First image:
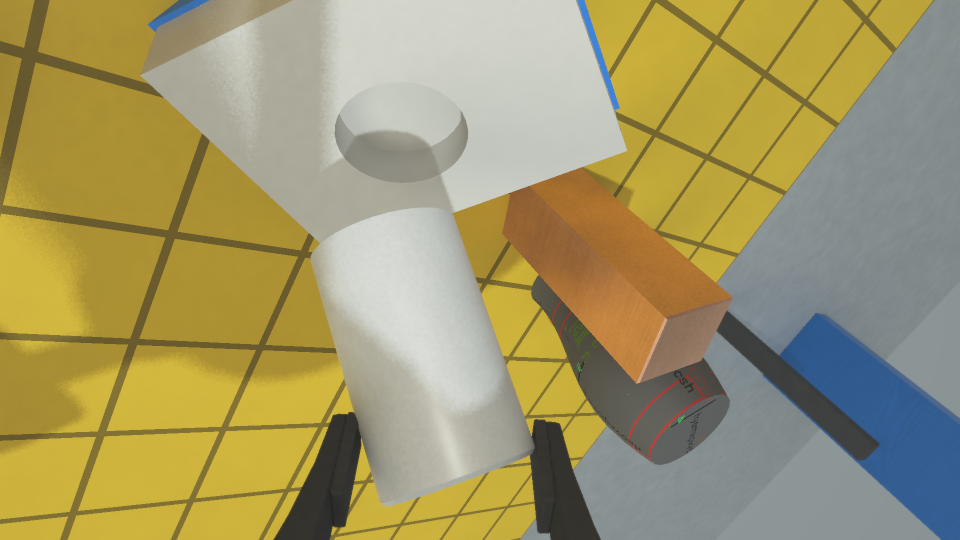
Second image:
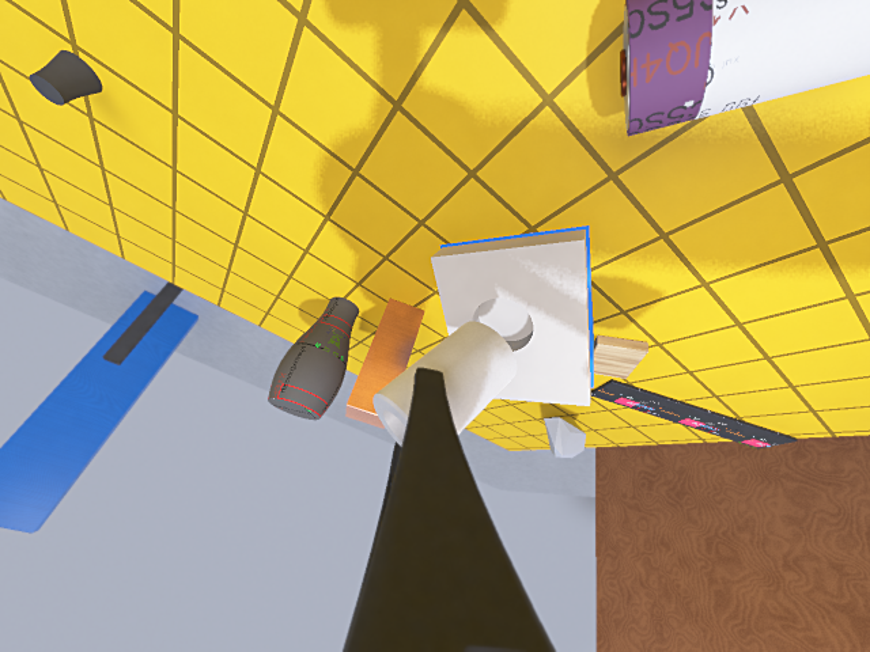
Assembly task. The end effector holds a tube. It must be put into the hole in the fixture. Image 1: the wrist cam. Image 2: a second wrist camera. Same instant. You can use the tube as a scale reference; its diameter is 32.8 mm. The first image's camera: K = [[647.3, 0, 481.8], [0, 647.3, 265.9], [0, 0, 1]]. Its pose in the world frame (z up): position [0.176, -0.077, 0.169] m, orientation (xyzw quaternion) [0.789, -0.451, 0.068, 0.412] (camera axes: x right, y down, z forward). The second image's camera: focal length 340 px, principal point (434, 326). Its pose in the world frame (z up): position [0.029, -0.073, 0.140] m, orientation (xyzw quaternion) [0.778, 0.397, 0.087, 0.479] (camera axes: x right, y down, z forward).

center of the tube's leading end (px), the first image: (384, 241)
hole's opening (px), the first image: (402, 136)
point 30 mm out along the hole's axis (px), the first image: (404, 228)
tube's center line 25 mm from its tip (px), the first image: (418, 348)
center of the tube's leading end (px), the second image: (486, 352)
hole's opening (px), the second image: (501, 326)
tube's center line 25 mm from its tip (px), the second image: (449, 385)
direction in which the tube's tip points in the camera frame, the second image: [0.70, -0.52, 0.50]
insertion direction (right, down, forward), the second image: [0.38, -0.48, 0.79]
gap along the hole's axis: 32.7 mm
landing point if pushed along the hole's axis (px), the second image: (502, 318)
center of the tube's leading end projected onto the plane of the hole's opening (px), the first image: (384, 140)

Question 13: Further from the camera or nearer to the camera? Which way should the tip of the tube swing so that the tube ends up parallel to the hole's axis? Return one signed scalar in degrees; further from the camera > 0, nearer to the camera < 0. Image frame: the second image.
17.5

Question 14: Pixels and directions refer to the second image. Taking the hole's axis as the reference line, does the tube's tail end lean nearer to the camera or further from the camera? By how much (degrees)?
17.5° further

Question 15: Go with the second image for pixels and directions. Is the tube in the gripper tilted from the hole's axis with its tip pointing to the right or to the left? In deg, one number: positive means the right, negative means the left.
18.3

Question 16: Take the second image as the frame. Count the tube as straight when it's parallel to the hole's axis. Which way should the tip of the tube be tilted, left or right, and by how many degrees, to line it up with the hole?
Left, 18.3 degrees

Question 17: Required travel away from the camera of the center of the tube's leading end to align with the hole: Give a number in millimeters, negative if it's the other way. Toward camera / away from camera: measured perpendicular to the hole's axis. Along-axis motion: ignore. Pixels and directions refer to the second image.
4.3
